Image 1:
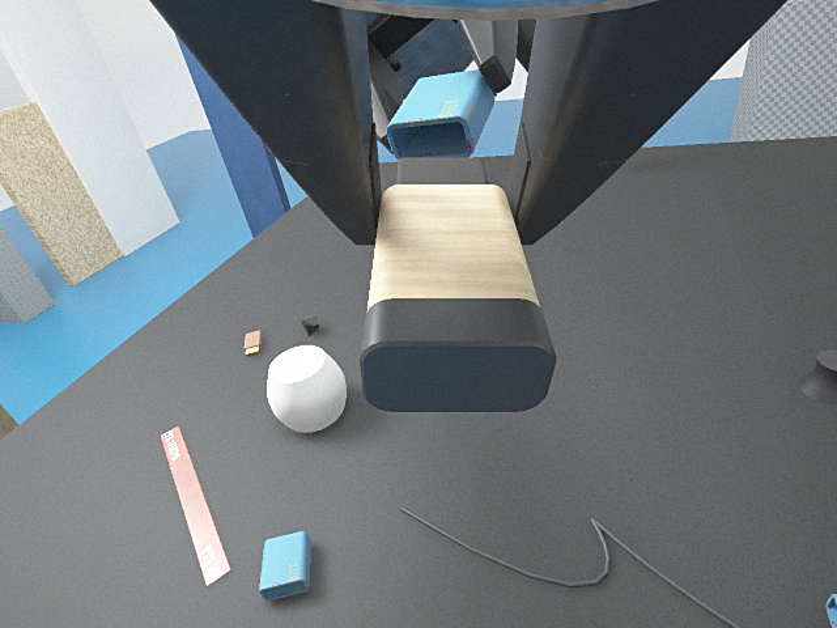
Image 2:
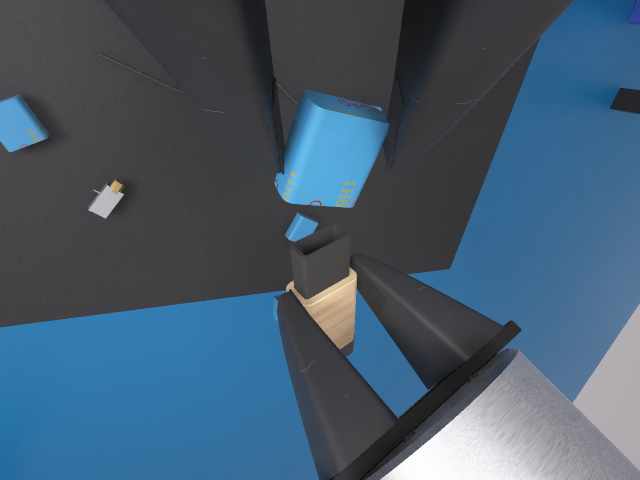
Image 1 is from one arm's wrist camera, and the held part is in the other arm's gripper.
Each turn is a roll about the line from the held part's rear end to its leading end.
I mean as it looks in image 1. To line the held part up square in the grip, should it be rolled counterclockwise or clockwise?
Counterclockwise
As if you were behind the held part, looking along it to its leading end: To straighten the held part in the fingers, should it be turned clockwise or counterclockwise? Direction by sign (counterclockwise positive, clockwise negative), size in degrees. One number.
-21
